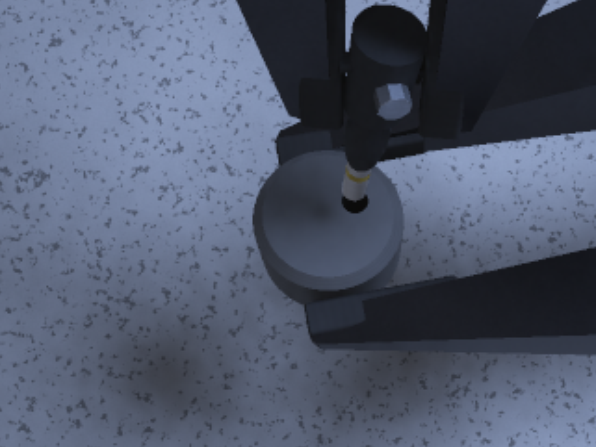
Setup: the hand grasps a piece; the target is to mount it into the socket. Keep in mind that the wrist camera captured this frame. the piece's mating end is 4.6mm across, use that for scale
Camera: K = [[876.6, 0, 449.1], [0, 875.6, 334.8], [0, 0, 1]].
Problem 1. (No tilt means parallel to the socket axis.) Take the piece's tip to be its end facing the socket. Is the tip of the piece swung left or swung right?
It's swung left.
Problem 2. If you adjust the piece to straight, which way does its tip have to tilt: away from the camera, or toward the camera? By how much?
Away from the camera, 9 degrees
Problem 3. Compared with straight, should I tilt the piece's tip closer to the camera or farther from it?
Farther from the camera.
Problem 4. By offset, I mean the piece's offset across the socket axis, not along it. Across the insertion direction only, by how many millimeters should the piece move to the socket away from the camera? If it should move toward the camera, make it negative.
+2.0 mm
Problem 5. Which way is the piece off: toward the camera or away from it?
Toward the camera, 2.0 mm.
